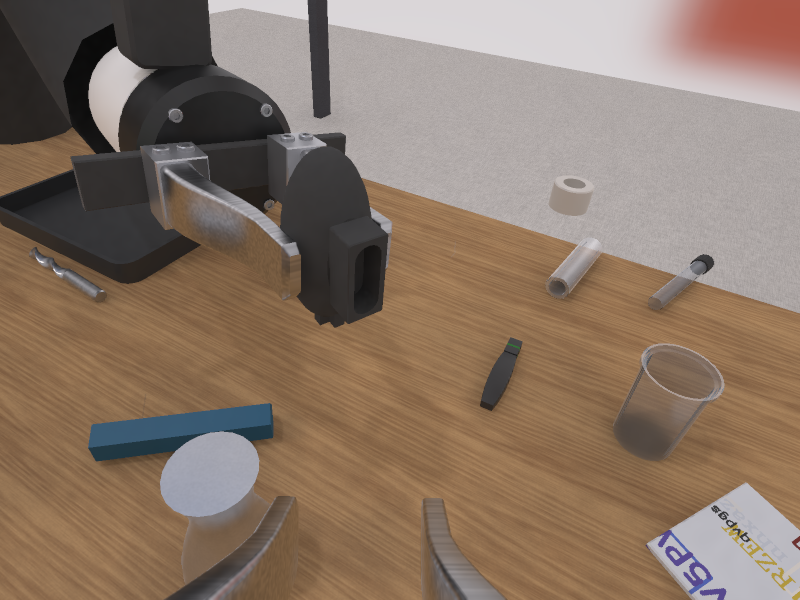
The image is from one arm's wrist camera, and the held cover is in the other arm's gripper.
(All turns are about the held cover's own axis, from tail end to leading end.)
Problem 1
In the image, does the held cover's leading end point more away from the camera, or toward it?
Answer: toward
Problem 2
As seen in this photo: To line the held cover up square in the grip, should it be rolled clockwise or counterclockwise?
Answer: clockwise
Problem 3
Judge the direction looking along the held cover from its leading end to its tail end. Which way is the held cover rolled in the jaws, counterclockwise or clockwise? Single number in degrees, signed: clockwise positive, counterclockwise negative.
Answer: -6
